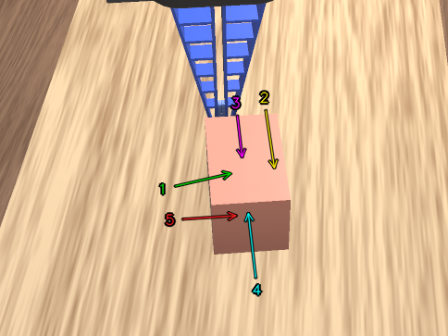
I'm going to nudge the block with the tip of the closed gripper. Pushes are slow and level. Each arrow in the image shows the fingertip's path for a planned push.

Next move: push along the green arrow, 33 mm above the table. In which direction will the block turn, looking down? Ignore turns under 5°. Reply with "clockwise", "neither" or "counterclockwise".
neither
